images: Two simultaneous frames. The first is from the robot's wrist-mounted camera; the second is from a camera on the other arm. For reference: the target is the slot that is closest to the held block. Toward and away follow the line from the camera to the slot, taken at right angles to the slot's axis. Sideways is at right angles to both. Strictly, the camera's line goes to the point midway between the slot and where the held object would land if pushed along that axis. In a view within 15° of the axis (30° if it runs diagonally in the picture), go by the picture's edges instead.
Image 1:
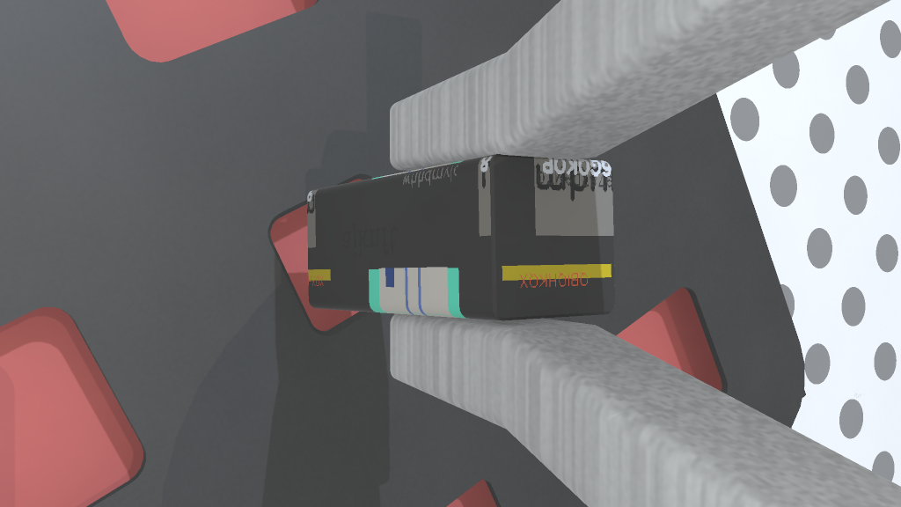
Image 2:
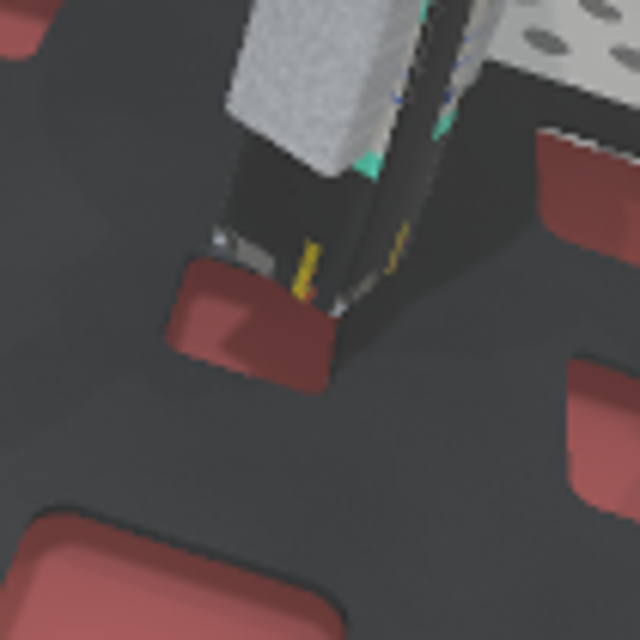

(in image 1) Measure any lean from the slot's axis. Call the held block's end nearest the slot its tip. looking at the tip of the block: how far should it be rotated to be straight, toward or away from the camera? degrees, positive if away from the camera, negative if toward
+2°
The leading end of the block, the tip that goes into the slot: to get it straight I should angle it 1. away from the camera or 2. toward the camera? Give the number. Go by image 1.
1
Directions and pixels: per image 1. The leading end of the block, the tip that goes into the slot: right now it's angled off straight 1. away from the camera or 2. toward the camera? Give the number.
2
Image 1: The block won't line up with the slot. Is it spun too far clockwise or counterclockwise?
It's spun 26° too far clockwise.
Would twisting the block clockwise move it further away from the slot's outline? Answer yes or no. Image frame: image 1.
Yes
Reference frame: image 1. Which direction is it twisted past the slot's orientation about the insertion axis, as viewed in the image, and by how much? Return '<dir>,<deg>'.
clockwise,26
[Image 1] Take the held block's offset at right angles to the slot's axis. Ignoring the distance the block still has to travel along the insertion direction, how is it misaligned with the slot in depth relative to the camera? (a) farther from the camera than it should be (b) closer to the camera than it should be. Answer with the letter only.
b
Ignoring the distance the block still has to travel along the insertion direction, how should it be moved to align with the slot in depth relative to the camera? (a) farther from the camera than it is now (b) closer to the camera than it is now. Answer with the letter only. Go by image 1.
a
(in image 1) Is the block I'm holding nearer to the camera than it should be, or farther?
It's nearer than it should be.
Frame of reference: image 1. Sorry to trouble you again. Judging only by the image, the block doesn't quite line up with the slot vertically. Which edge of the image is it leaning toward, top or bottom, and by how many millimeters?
Top, 0.8 mm
